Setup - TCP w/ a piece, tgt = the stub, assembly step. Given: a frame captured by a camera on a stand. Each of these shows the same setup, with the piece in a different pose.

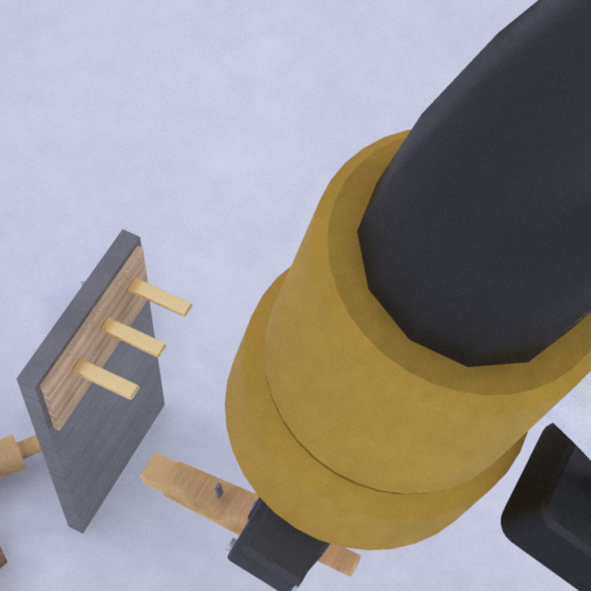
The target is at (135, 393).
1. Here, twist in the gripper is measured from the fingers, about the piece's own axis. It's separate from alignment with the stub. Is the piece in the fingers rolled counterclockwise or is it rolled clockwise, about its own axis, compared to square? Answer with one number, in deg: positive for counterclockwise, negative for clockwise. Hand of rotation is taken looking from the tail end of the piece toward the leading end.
0.0
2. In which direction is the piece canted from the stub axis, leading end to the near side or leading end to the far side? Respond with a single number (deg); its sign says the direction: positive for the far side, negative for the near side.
+7.3
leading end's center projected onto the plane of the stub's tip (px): (123, 455)

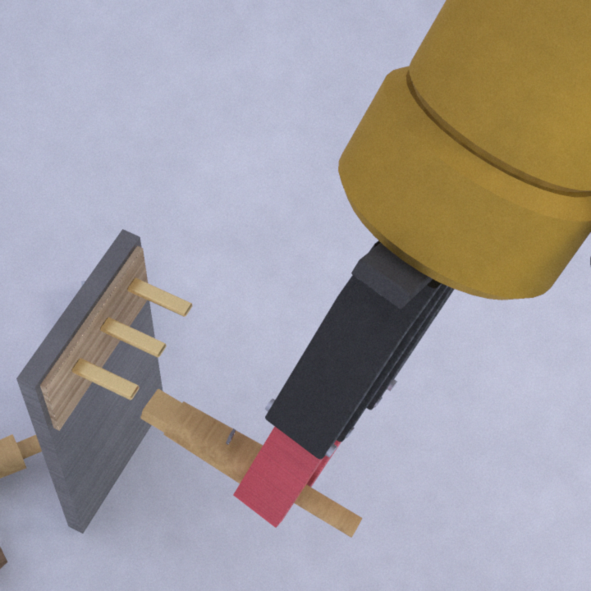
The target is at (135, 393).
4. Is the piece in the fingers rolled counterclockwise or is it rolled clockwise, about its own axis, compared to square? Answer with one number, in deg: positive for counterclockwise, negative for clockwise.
+24.2
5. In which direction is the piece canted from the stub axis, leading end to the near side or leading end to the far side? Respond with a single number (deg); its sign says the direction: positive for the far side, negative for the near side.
-8.6
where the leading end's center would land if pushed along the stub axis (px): (134, 396)
